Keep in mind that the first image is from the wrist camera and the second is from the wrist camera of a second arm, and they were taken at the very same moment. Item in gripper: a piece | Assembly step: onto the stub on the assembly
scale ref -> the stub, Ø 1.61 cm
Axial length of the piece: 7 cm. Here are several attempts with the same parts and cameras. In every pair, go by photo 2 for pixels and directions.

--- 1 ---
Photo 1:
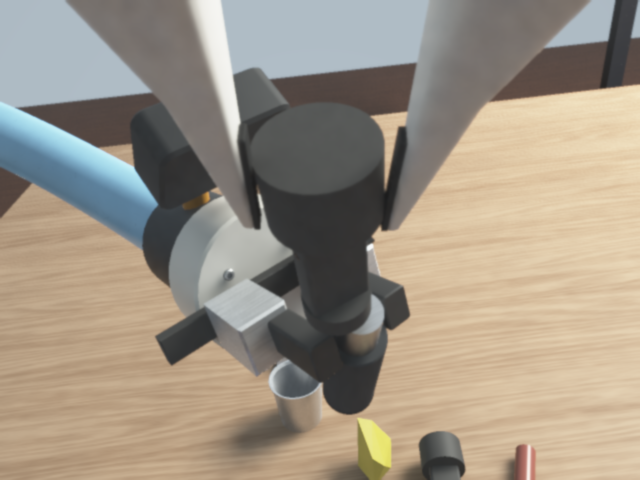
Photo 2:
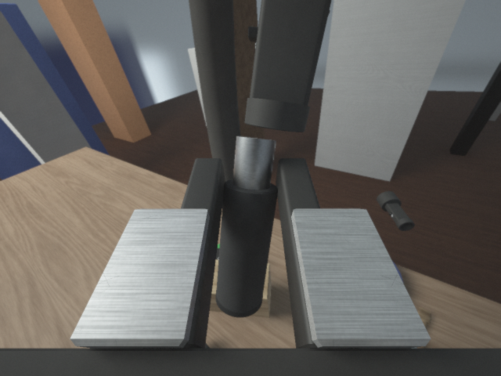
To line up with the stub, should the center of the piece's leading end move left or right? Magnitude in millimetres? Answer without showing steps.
left, 6.4 mm
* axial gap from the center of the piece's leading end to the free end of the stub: 4.7 mm

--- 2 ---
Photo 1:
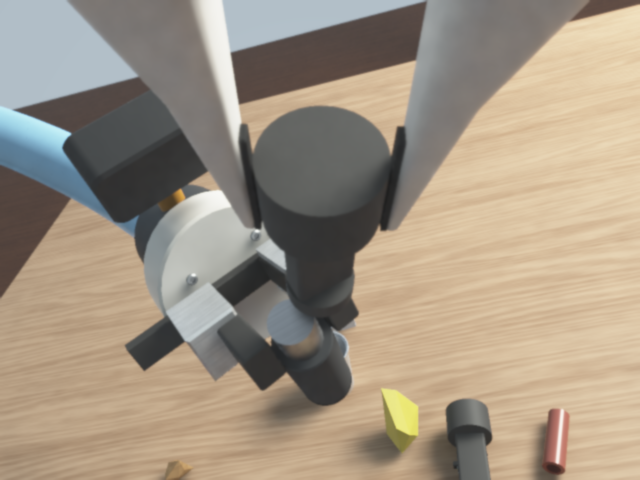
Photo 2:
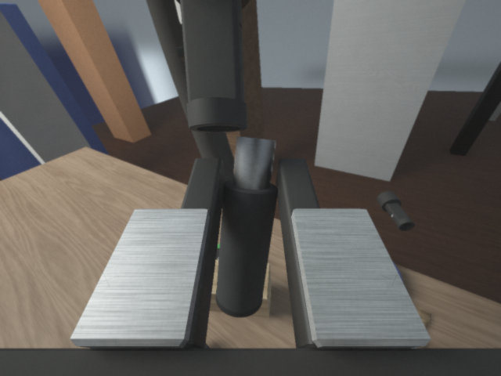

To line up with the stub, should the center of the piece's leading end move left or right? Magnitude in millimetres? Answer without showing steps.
right, 15.1 mm
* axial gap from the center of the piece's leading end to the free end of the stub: 2.0 mm

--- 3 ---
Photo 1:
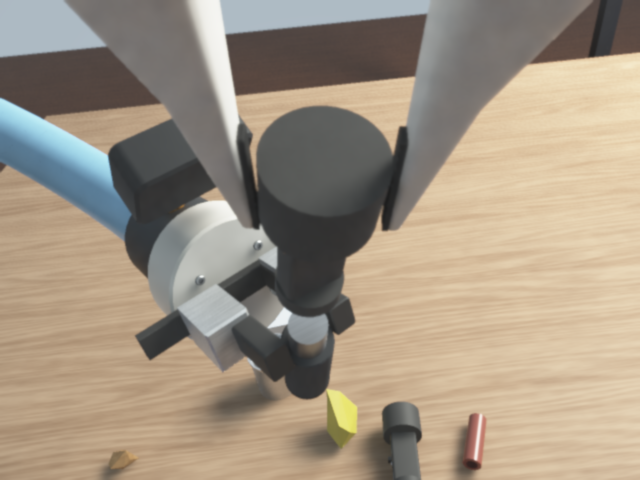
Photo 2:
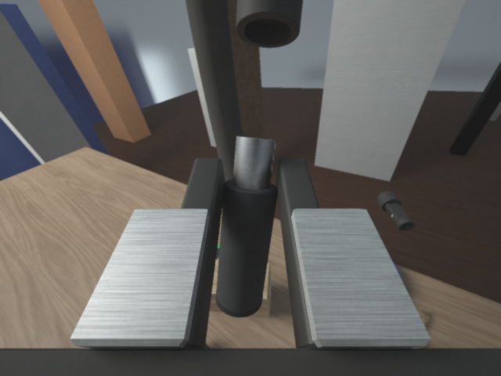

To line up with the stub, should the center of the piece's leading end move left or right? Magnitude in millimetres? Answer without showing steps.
right, 0.2 mm
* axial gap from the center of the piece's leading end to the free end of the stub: 36.3 mm

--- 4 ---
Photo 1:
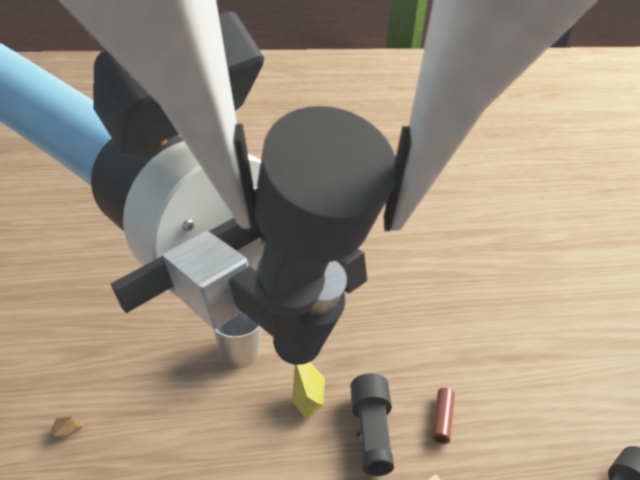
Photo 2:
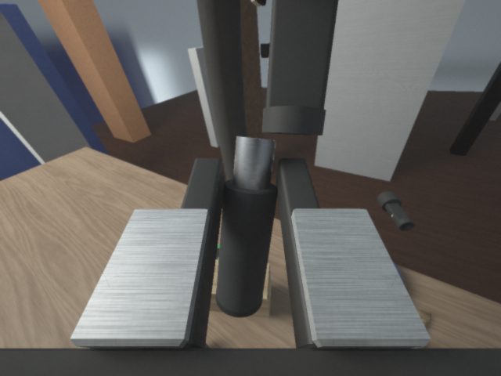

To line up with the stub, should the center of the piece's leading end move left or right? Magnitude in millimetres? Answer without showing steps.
left, 13.3 mm
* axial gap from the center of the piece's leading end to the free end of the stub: 3.0 mm

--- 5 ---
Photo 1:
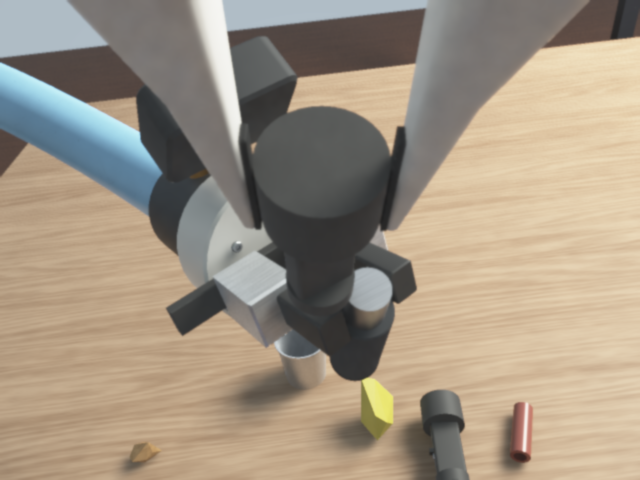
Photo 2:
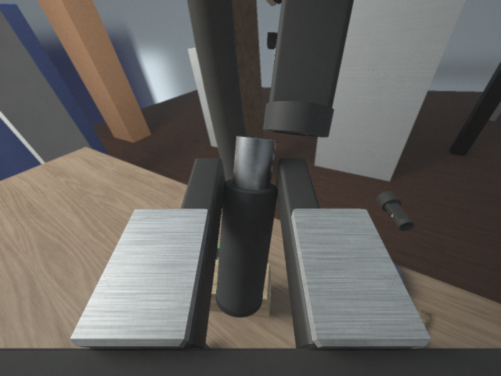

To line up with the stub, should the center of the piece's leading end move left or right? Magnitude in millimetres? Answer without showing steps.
left, 14.0 mm
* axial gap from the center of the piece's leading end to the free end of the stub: 3.0 mm

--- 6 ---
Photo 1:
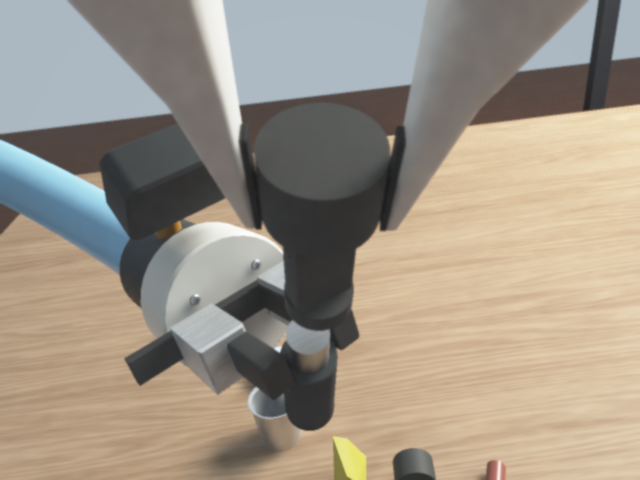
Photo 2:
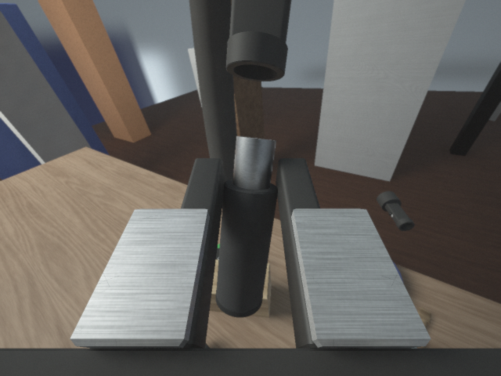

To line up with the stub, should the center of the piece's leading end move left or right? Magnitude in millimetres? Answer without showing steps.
right, 3.1 mm
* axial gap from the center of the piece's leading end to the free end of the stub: 24.0 mm
